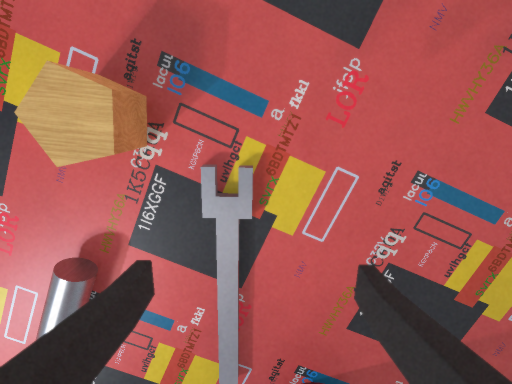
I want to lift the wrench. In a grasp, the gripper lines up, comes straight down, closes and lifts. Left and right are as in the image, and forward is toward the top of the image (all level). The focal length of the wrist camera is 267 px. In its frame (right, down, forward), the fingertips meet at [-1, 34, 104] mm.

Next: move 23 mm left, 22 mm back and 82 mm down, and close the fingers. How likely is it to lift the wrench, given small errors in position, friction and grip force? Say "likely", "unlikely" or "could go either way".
unlikely

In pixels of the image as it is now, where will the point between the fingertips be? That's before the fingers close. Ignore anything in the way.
[223, 240]

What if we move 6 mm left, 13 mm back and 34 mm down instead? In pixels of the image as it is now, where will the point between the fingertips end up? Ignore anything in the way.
[244, 264]

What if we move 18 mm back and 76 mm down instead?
[255, 237]

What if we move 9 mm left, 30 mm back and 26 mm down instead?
[236, 302]

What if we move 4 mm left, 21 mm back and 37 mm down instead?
[248, 273]
